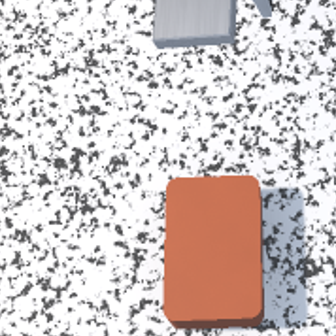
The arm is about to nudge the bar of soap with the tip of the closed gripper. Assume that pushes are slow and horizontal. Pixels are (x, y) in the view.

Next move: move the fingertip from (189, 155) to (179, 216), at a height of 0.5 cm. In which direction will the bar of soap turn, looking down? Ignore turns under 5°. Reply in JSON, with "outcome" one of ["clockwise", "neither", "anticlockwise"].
{"outcome": "anticlockwise"}
